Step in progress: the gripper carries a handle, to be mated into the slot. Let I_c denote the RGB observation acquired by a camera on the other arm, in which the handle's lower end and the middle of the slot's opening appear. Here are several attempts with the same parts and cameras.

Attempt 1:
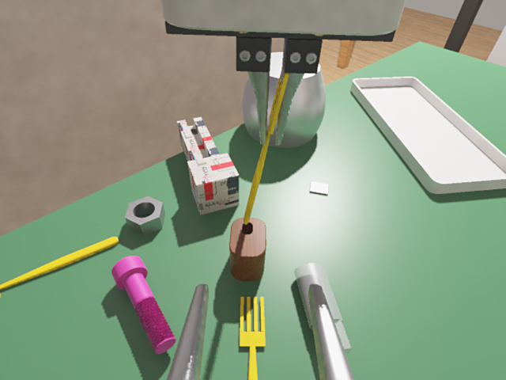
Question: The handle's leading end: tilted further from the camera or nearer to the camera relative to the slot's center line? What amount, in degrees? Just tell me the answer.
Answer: further, 0.4°
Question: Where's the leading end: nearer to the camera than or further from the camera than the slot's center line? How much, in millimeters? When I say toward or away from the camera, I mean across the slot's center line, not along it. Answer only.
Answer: further, 2.9 mm
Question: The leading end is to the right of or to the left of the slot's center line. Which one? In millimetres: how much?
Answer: left, 1.7 mm

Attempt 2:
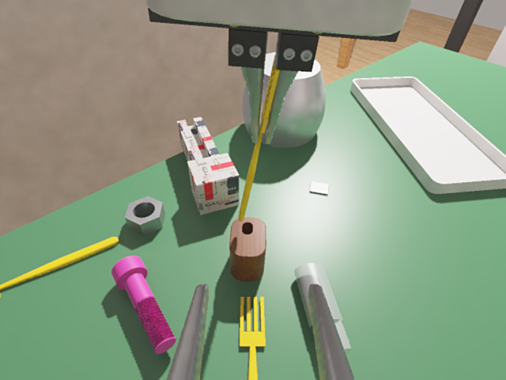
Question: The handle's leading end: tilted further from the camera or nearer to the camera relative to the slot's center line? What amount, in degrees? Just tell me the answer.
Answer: further, 3.9°
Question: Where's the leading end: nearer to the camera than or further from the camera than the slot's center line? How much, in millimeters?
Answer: further, 0.1 mm
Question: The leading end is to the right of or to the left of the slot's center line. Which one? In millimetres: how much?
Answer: left, 5.8 mm

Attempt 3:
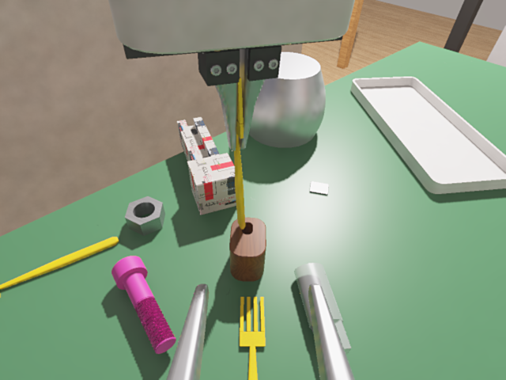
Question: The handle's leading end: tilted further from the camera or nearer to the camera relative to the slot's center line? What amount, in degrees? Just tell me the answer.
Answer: further, 0.1°
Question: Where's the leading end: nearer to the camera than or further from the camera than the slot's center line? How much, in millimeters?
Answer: further, 1.3 mm
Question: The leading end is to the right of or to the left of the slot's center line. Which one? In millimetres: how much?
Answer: left, 5.0 mm

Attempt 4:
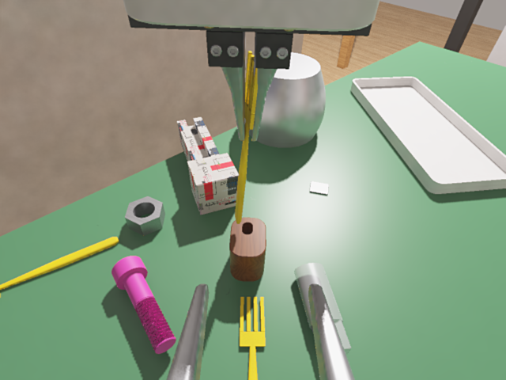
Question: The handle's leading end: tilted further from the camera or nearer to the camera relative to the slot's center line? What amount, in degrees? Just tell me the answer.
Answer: further, 0.2°
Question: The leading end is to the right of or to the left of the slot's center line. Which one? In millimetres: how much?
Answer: left, 8.0 mm

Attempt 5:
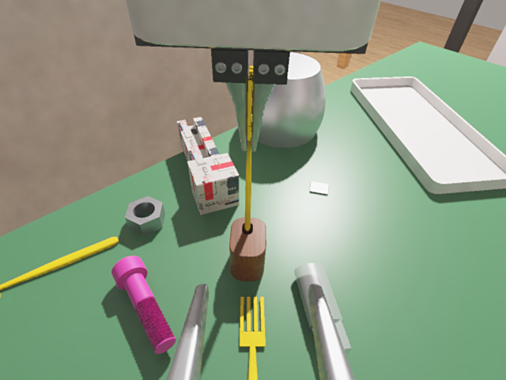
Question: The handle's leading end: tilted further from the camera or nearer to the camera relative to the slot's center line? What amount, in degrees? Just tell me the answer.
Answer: 0.0°
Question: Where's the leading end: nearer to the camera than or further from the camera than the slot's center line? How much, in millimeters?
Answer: 0.0 mm
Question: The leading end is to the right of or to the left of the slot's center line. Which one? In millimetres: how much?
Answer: 0.0 mm

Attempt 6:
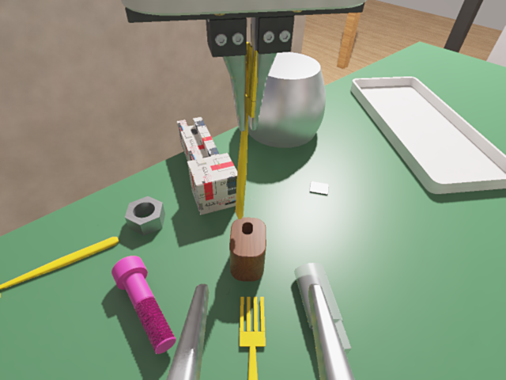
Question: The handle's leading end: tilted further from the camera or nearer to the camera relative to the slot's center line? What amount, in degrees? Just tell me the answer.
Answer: nearer, 1.6°
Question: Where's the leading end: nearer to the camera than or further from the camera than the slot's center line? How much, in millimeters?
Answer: further, 0.6 mm
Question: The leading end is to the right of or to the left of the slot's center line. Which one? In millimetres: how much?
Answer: left, 7.0 mm

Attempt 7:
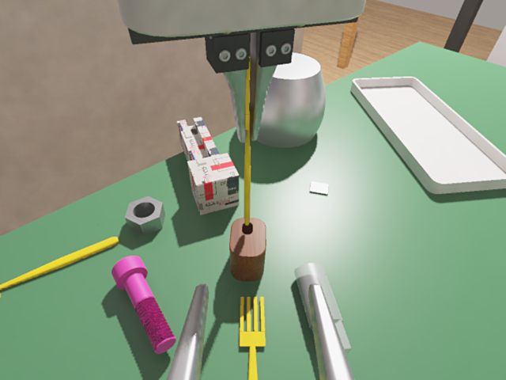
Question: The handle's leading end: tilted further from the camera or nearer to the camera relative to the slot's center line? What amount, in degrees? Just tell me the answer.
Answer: 0.0°
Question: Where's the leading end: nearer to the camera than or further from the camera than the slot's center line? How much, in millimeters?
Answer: nearer, 1.1 mm
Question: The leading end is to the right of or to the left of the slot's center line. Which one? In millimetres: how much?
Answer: left, 0.5 mm
